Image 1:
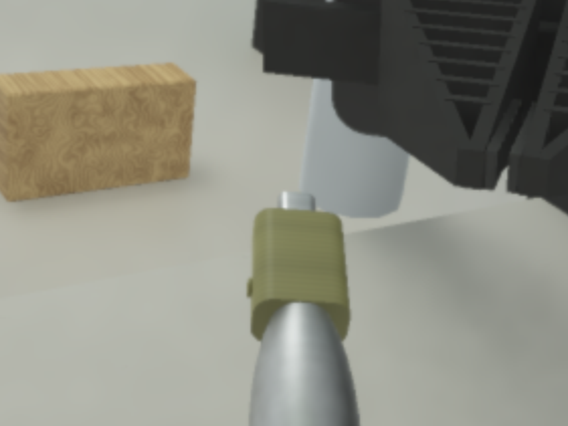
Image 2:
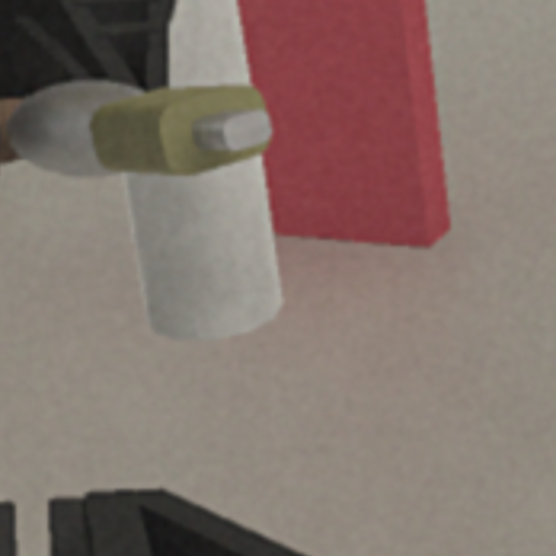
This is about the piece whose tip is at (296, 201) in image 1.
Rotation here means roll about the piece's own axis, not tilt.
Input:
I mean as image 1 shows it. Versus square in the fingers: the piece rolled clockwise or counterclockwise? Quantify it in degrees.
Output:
clockwise, 9°
